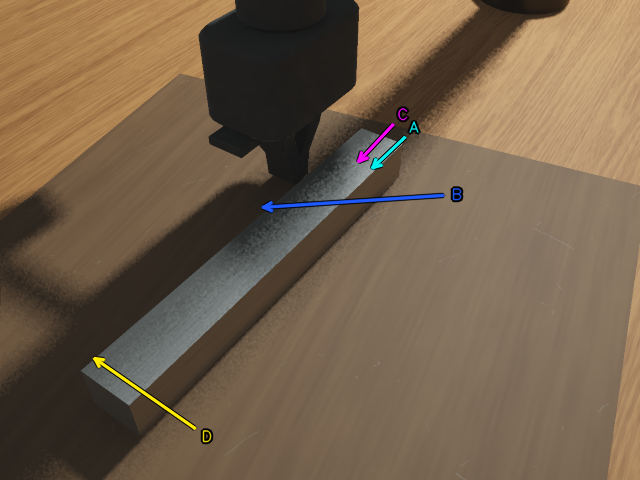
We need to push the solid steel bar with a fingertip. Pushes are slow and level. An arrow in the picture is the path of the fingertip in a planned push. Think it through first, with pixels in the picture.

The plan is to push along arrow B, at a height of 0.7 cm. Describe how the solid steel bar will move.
Center of mass: (271, 254)
Path: (442, 195) to (263, 207)
Looking along the push, its line passes 4.7 cm right of the center of mass.
Pushing on the right turns it counterclockwise.
Answer: It slides, and turns counterclockwise by about 30° (seen from above).
